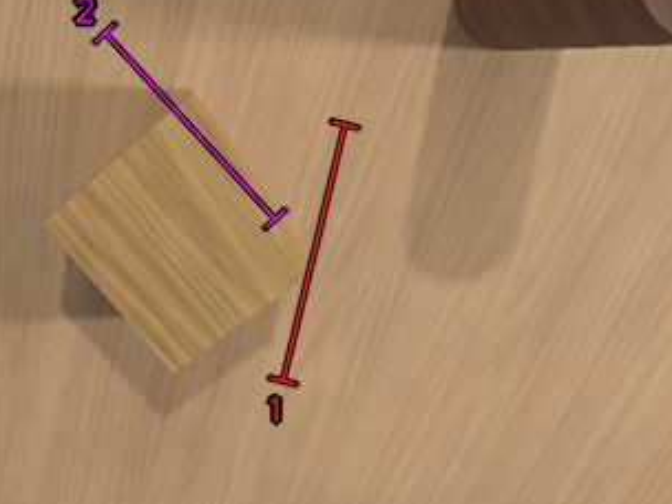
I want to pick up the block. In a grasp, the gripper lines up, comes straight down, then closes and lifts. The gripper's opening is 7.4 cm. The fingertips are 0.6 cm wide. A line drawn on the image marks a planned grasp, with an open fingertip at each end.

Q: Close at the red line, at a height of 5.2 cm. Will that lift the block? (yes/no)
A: no
